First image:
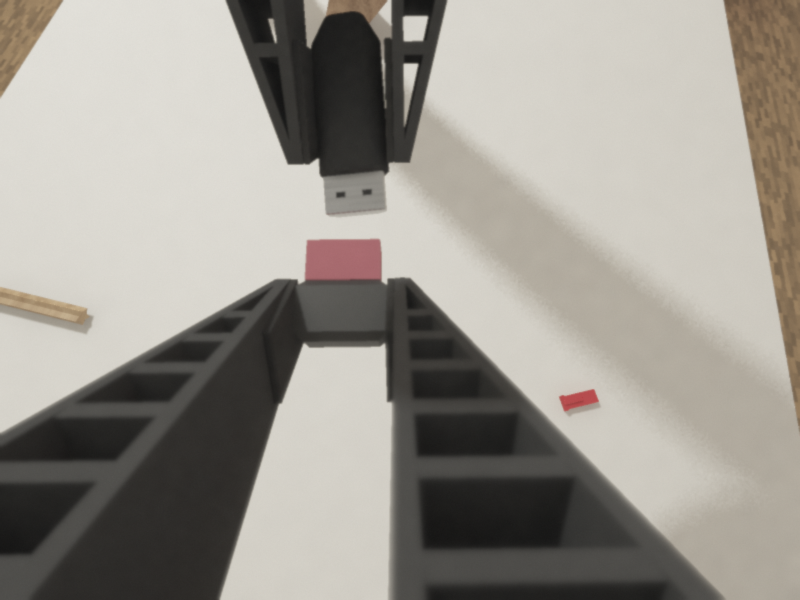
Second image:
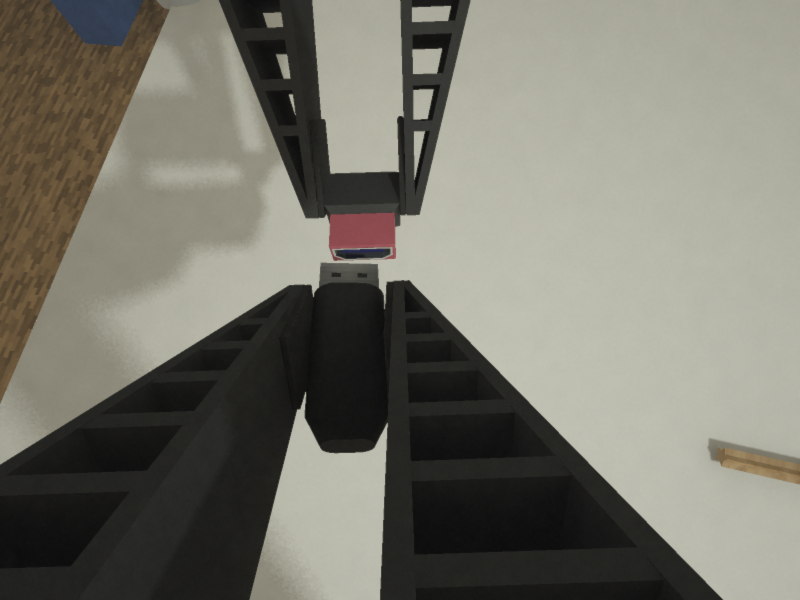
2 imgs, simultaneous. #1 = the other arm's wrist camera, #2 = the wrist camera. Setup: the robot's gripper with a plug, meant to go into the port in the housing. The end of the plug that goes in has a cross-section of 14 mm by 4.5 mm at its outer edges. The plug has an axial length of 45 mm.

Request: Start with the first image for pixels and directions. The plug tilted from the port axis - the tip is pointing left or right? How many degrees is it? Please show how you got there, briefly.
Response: Tip at (357, 213)
30 mm back along its center line: (348, 86)
If it were straight, that would be at (359, 108)
The difference has a component of 11.2 px left
At about 4.13 px/mm, that's 11.2 / 4.13 = 2.7 mm
Its back end leans asin(2.7 / 30) = 5° that way, so its tip points right
Answer: 5 degrees right
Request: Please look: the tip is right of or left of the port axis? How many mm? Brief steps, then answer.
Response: Tip at (357, 213), port at (345, 244)
Gap along the axis ≈ 6.3 mm
Pushed straight in, it lands at (356, 238)
Its miss has a component of 11.2 px right
Scale that way ≈ 4.31 px/mm
Offset = 11.2 / 4.31 = 2.6 mm
Answer: 2.6 mm right
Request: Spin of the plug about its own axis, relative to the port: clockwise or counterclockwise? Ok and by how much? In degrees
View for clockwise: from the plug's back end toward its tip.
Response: 8 degrees clockwise
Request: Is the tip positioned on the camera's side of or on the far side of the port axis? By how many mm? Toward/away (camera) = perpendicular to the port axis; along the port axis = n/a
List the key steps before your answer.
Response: The first image: tip at (357, 213), port at (345, 244)
The second image: tip at (349, 269), port at (363, 253)
Let g be the gap along the axis, d the offset away from the first image's camera, and s the offset to the right in the first image
s ≈ 2.6 mm
In the first image it looks 7.3 mm out along the axis: 0.91 g - 0.41 d + 0.01 s = 7.3
In the second image it looks 3.9 mm out along the axis: 0.87 g + 0.48 d + 0.11 s = 3.9
Solving: g = 6.3 mm, d = -3.8 mm
Answer: 3.8 mm to the camera's side
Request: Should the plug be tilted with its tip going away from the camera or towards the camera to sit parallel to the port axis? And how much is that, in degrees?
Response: 16 degrees towards
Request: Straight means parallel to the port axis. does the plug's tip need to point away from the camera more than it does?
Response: no
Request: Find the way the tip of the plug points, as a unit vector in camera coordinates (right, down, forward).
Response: [0.07, 1.00, -0.01]
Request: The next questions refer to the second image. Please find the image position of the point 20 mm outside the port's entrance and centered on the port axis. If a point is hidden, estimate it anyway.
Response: (362, 325)
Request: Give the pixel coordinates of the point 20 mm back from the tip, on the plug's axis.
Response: (348, 333)
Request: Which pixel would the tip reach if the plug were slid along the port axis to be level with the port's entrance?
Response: (350, 247)
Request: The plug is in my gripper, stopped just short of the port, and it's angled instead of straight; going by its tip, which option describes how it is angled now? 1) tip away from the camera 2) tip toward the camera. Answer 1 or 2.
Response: 1
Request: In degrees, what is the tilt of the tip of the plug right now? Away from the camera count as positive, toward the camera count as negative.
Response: +17°
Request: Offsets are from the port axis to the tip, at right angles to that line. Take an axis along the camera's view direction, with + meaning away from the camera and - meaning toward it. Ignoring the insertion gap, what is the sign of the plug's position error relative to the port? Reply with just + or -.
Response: -
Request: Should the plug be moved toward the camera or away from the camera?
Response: away from the camera
